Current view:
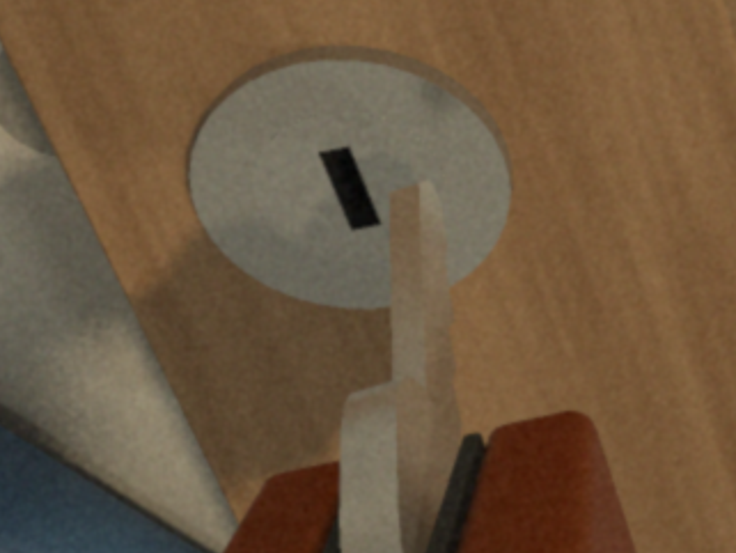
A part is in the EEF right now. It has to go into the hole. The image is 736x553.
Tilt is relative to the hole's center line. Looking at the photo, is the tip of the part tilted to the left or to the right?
To the left.

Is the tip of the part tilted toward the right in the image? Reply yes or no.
no

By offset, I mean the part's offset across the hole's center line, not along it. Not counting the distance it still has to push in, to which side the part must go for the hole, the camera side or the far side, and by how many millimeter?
To the far side, 5 mm.

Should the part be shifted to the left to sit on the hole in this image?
Yes

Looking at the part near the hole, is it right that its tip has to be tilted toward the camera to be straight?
Yes

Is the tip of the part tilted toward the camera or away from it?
away

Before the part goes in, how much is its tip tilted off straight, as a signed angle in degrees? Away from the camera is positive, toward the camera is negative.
+3°
